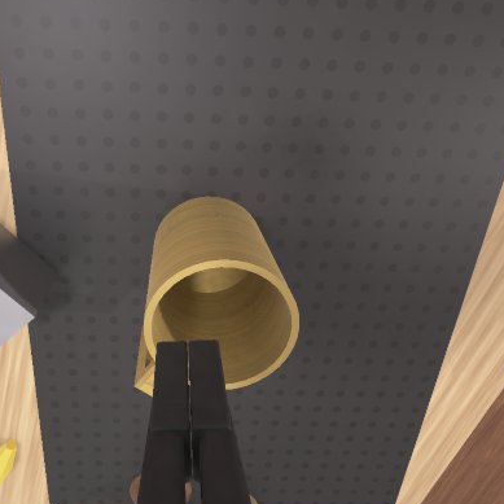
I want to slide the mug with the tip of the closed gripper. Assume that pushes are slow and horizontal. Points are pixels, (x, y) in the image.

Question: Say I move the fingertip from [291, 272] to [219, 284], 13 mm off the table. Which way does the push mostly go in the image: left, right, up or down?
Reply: left

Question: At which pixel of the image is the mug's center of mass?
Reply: [205, 283]

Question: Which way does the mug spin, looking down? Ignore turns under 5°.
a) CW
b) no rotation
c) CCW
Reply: a
